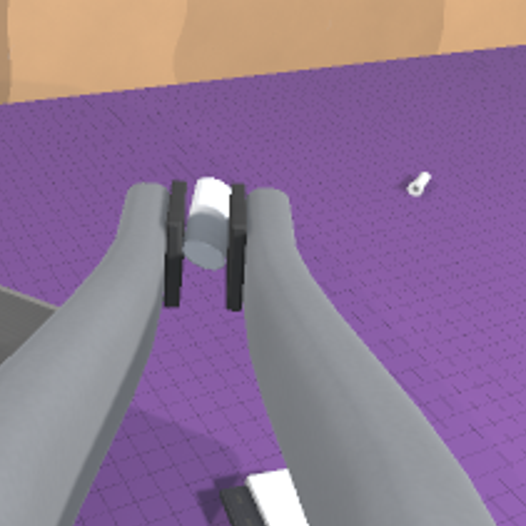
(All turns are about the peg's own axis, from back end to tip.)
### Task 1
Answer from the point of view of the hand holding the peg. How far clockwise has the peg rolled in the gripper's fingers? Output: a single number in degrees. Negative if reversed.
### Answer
24
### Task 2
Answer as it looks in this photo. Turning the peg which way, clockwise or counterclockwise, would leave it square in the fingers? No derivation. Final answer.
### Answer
Counterclockwise
